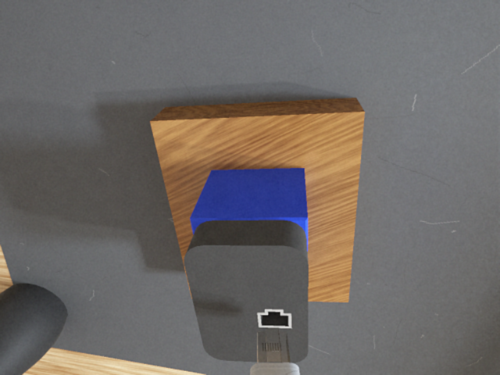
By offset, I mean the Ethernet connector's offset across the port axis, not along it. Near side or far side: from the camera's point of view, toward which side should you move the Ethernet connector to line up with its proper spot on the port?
Far side
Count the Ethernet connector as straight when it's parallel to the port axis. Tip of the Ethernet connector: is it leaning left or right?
Left.
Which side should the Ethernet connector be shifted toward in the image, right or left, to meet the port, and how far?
Right, 0.9 mm
